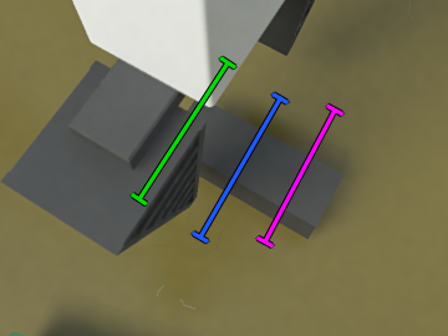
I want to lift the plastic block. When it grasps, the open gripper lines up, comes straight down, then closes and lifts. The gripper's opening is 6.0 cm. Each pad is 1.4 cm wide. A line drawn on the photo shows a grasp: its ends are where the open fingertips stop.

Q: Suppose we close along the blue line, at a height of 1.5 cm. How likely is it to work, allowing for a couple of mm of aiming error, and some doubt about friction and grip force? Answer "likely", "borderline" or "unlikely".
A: likely
